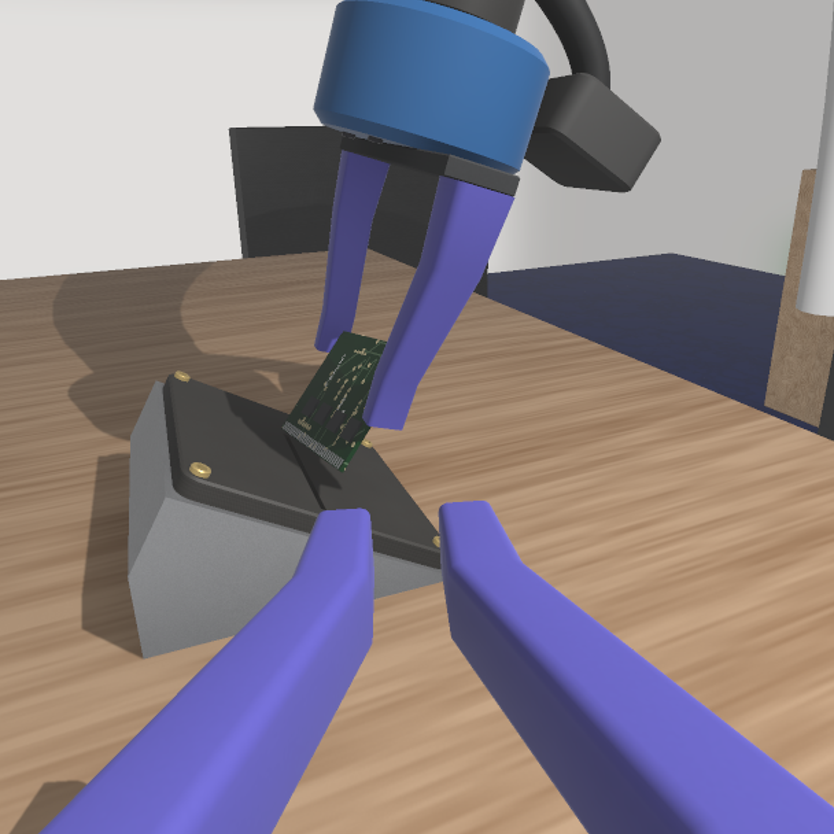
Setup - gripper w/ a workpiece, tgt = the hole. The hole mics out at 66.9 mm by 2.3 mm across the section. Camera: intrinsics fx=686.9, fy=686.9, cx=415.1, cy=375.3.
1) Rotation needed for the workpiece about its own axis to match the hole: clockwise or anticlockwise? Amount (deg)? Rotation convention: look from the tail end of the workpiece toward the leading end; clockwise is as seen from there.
1 degree clockwise
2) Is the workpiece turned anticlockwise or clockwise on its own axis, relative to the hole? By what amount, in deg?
1 degree anticlockwise
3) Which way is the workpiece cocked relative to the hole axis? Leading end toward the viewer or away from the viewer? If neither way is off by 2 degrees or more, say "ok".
Toward
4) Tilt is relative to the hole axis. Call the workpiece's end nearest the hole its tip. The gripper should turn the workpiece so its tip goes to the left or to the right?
So the tip goes to the right.
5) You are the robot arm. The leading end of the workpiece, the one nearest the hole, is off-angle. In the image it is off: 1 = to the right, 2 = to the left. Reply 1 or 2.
2
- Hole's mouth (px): (302, 467)
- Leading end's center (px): (308, 448)
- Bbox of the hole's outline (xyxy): [283, 434, 326, 509]
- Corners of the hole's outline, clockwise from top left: (283, 434), (288, 435), (326, 509), (320, 508)
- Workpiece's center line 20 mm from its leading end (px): (336, 403)
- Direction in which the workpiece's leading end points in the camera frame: [-0.52, 0.84, -0.13]
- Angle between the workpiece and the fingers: 28 degrees
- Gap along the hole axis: 8.0 mm
